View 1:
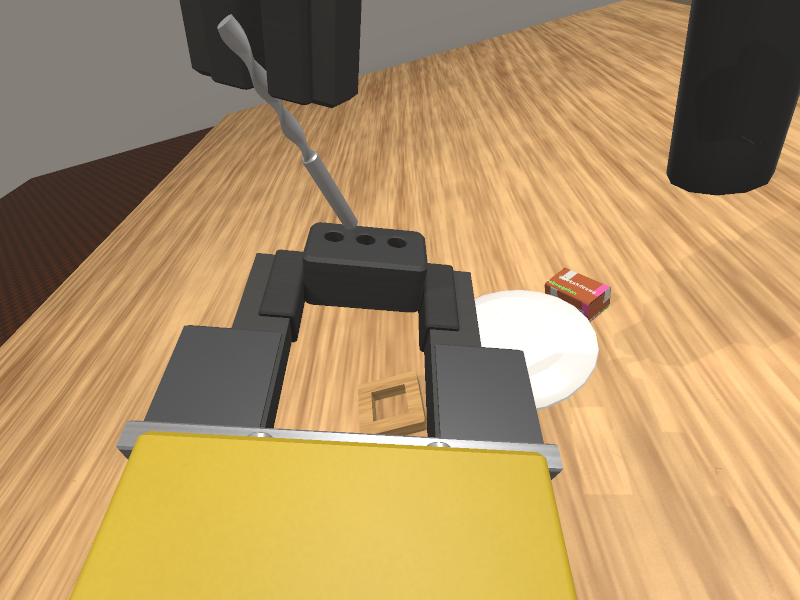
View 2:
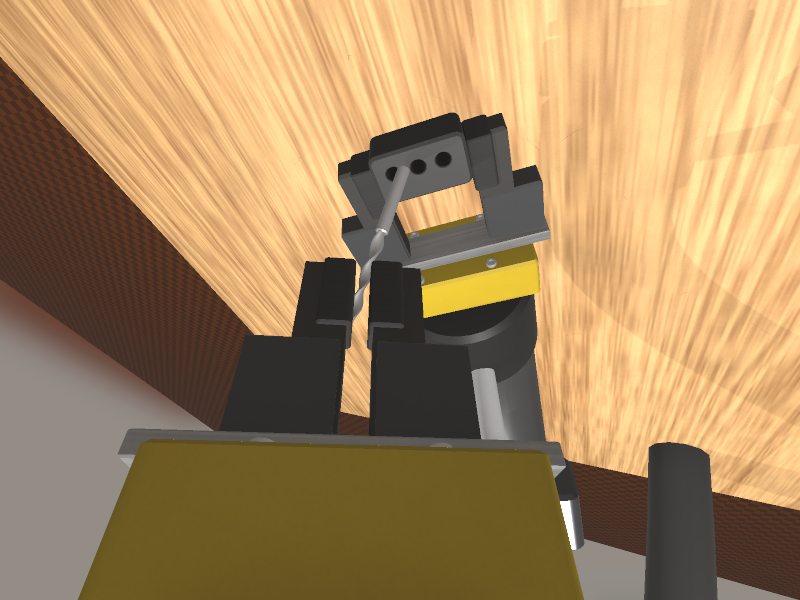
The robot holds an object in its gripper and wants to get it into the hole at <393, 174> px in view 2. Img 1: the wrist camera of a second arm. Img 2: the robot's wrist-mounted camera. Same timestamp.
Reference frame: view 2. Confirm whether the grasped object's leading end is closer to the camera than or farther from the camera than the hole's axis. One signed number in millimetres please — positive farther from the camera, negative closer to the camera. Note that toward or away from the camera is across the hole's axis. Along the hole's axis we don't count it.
-4
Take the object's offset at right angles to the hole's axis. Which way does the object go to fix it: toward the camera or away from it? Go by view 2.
Away from the camera, 4 mm.
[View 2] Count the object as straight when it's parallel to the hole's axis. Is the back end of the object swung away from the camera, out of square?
Yes
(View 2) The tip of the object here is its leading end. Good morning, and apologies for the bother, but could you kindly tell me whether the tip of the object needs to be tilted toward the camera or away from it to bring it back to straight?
Away
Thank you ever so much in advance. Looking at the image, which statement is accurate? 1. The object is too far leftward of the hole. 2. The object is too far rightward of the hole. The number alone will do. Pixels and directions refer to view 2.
2
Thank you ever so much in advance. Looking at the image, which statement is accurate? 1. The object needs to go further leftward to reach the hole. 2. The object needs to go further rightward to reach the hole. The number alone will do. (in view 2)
1
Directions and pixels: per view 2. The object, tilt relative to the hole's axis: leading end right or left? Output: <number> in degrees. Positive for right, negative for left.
19
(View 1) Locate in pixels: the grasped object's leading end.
[351, 224]
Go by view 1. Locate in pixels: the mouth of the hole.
[334, 235]
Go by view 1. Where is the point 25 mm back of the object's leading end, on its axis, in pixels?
[310, 158]
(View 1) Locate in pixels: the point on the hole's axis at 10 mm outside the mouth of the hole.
[335, 204]
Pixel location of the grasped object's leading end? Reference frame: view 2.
[404, 168]
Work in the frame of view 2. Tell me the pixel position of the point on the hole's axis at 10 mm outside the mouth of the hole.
[394, 190]
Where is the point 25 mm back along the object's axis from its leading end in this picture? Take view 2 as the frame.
[382, 230]
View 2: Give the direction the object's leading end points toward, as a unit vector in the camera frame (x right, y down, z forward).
[0.29, -0.91, 0.29]
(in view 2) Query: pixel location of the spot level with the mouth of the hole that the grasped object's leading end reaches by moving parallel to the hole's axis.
[404, 164]
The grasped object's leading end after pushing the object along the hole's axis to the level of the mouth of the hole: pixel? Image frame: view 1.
[351, 232]
